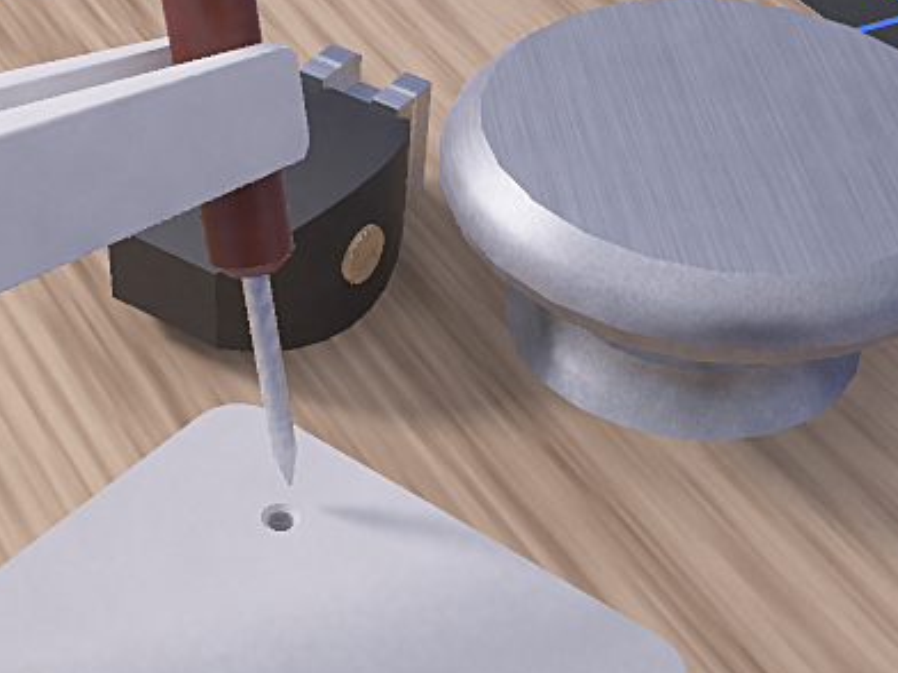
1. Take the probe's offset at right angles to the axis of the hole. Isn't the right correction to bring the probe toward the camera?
Yes
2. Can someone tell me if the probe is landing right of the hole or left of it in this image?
It's landing right of it.
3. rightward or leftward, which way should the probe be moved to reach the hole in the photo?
leftward
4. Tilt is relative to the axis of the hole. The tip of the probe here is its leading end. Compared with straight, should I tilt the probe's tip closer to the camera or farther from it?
Farther from the camera.
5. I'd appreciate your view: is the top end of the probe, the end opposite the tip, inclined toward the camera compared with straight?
No
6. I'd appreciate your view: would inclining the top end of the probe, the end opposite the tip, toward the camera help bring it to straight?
Yes
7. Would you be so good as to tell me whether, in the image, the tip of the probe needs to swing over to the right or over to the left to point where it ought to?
It needs to swing 9.2° over to the left.
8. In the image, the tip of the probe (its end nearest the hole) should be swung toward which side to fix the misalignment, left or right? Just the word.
left
